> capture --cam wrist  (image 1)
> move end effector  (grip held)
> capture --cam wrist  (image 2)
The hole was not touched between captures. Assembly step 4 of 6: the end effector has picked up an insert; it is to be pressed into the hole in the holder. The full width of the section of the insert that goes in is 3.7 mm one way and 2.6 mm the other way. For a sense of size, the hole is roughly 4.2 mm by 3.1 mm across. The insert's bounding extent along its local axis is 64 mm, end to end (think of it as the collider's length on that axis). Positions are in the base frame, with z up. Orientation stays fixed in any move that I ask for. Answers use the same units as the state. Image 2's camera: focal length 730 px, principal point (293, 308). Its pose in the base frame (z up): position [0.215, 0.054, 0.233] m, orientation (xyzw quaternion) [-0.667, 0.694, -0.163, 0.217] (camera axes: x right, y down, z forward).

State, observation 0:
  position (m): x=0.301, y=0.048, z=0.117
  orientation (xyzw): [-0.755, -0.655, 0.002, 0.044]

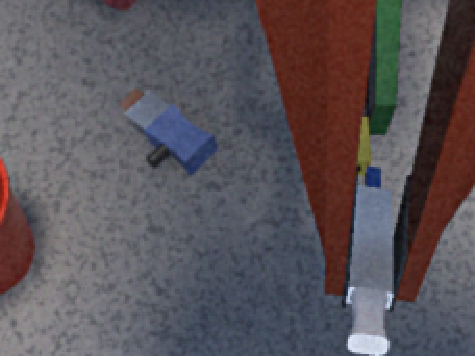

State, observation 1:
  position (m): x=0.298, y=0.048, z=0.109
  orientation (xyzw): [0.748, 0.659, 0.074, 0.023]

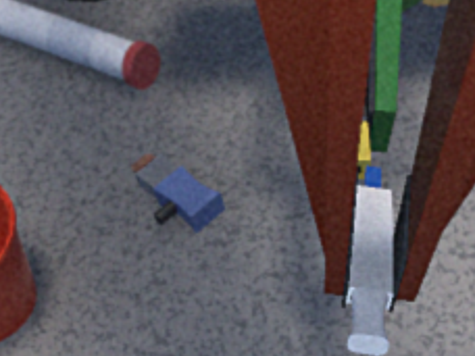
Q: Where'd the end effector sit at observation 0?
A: x=0.301, y=0.048, z=0.117

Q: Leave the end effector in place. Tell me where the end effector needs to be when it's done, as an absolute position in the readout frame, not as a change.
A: x=0.298, y=0.048, z=0.109

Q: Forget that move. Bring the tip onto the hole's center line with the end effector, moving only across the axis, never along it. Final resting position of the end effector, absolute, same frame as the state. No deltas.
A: x=0.298, y=0.053, z=0.109

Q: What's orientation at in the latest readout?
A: [0.748, 0.659, 0.074, 0.023]
